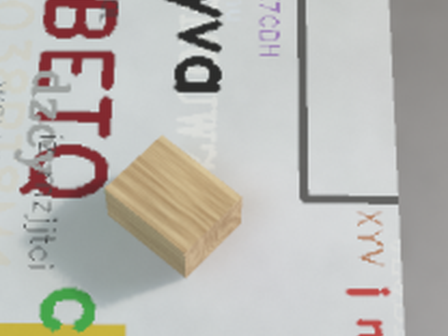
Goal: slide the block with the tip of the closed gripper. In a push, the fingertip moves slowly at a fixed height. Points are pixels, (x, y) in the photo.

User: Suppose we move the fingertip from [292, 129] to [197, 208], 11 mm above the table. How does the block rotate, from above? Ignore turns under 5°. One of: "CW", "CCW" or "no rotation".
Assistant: CW
